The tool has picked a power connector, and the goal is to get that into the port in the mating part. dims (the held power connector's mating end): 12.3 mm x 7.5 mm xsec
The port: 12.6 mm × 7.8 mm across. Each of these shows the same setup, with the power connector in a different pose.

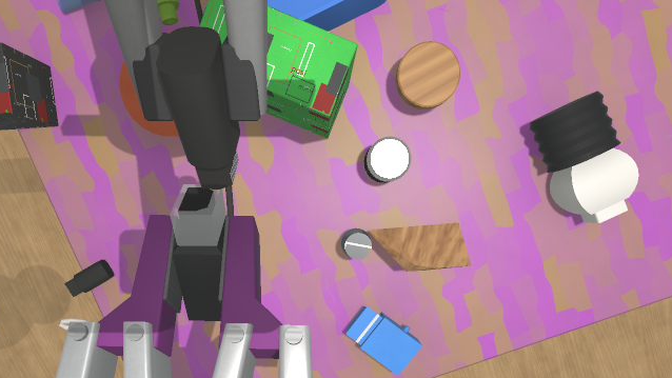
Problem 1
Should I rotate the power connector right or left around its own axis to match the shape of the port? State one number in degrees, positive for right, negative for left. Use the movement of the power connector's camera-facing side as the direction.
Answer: 4.6
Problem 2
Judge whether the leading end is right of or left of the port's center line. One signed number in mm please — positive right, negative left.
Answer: 8
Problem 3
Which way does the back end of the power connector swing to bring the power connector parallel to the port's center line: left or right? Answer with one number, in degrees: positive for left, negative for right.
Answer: -5.6
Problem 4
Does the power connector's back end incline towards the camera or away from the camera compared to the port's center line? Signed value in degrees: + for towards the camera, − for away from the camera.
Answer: 17.9
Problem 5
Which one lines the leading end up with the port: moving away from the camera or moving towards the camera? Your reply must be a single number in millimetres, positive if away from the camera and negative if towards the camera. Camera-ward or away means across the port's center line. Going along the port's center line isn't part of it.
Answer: 5
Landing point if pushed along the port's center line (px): (226, 204)
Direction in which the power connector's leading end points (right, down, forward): [0.03, 0.50, 0.87]

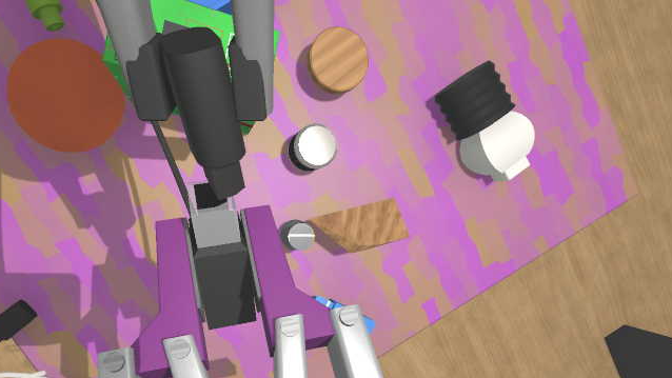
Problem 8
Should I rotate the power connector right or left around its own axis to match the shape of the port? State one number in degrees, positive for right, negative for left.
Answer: -9.4
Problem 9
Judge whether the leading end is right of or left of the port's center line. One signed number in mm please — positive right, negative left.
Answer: 4
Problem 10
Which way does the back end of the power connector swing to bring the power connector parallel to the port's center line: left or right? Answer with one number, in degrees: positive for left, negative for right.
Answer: -5.5
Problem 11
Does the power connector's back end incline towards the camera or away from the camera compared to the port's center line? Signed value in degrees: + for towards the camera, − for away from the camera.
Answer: 2.6
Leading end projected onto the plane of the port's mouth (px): (227, 193)
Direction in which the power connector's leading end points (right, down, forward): [0.09, 0.70, 0.70]

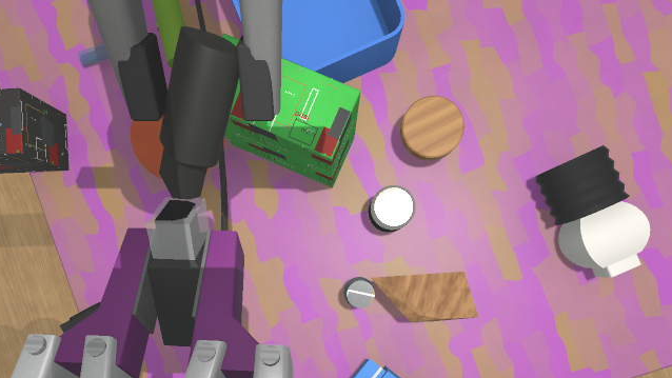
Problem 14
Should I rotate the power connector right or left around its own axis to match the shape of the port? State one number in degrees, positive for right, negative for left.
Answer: -32.4
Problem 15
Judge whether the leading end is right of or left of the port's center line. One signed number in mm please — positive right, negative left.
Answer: 2
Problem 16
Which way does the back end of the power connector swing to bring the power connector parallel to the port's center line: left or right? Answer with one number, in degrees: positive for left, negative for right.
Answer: 18.6
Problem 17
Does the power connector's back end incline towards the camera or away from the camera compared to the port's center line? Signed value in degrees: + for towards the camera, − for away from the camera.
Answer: 6.1
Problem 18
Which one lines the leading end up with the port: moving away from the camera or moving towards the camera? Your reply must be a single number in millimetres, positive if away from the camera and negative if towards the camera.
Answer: 5
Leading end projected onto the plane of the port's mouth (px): (185, 217)
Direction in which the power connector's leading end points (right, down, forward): [-0.33, 0.78, 0.53]

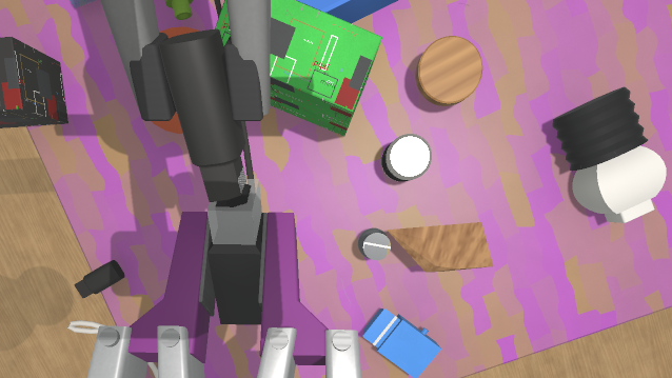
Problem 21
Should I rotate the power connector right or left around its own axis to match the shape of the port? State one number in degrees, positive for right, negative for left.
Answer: 0.0
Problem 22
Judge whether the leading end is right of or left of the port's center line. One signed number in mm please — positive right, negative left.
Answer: -1
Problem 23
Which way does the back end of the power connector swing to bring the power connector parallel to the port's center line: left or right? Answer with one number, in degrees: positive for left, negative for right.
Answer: -6.3
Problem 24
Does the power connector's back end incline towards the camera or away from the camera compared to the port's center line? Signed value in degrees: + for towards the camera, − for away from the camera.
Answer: -7.9
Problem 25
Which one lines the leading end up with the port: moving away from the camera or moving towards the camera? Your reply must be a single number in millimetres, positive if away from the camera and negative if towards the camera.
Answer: 4
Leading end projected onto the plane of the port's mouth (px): (231, 203)
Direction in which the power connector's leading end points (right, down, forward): [0.14, 0.82, 0.56]
